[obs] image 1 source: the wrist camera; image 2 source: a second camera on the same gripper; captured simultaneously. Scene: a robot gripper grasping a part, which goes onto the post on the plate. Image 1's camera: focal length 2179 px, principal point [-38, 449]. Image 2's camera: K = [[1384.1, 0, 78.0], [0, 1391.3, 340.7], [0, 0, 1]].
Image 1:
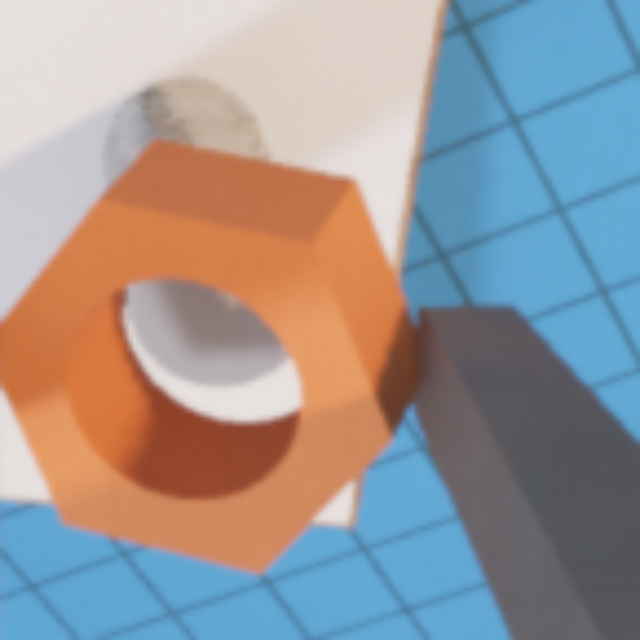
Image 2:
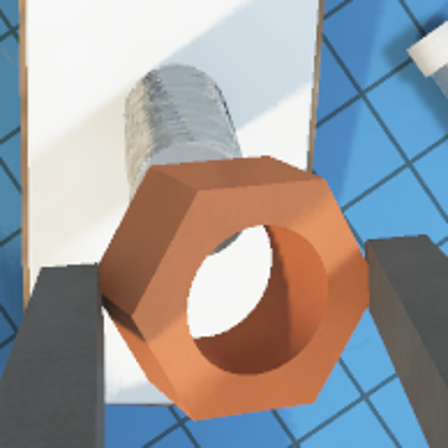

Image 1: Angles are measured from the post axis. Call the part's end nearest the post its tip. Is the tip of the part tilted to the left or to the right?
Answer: The tip is tilted to the right.
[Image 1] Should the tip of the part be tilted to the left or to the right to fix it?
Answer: The tip should be tilted to the left.
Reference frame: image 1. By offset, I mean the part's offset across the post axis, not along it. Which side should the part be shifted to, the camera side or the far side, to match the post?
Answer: The far side, 3.7 mm.
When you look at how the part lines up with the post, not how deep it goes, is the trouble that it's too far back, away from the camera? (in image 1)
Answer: No
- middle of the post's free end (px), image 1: [223, 302]
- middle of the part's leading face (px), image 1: [233, 317]
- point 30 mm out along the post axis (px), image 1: [265, 453]
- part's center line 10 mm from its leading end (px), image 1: [195, 371]
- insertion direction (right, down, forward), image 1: [0.01, -0.41, 0.91]
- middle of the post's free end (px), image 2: [191, 202]
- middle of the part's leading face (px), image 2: [206, 268]
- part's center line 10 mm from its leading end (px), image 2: [244, 292]
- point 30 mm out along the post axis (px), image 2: [209, 293]
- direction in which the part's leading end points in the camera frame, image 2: [-0.33, -0.31, 0.89]
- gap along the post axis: 13.4 mm
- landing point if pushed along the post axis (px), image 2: [199, 230]
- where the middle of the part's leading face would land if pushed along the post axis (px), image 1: [216, 258]
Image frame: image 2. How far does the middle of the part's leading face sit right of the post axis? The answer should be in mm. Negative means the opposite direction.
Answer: +0.3
